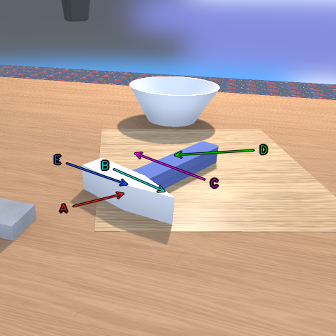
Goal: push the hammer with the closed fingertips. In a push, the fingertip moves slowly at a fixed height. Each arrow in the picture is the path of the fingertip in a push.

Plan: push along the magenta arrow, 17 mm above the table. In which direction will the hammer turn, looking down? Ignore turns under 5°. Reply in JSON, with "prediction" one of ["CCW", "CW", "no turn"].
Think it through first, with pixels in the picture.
The push goes from (204, 179) to (135, 153).
In the picture, it goes mostly left.
The center of mass is at (126, 185).
The push's line passes above the center of mass.
Pushing left, above the center of mass, turns it counterclockwise.
Answer: {"prediction": "CCW"}
